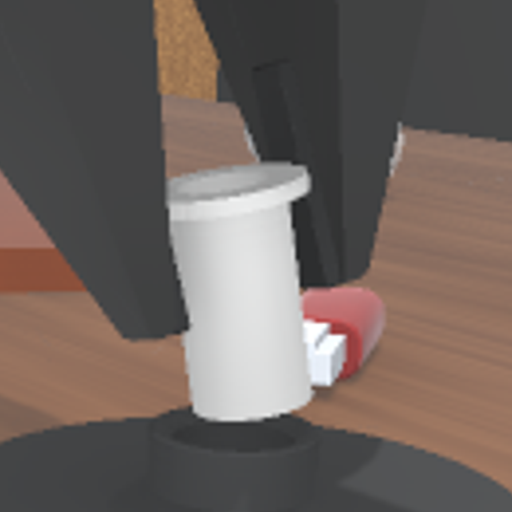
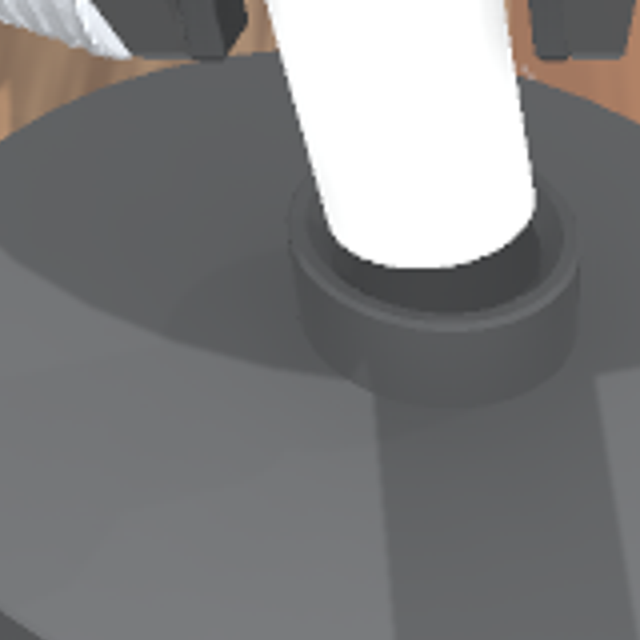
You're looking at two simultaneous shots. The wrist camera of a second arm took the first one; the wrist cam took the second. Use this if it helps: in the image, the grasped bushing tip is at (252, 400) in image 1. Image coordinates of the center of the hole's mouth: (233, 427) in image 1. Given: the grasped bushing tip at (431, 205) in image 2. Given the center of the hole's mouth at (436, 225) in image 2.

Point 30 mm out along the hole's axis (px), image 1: (246, 181)
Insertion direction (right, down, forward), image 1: [0.00, 0.96, 0.28]
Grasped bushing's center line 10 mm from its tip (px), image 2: (399, 57)
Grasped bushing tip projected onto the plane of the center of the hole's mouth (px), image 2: (433, 257)
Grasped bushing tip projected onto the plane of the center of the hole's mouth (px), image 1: (250, 434)
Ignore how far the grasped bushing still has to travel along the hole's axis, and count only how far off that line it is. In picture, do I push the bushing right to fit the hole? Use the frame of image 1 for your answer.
No
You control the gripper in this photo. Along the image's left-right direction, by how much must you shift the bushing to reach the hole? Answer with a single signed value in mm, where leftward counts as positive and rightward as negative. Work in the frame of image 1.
+2.0 mm
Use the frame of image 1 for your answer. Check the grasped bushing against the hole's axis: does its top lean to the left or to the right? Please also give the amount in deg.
10 degrees left
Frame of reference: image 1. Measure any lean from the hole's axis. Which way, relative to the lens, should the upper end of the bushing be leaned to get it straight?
Away from the lens
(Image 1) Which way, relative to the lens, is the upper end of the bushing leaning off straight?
Toward the lens
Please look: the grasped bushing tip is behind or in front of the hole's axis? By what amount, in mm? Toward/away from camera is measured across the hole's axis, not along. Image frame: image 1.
2.7 mm in front
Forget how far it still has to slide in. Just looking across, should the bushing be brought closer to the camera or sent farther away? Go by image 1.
farther away
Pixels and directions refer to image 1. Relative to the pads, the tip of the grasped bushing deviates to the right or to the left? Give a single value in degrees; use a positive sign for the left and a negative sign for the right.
0
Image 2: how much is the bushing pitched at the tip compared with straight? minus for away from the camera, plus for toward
+5°
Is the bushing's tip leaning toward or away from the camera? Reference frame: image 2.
It's leaning toward the camera.
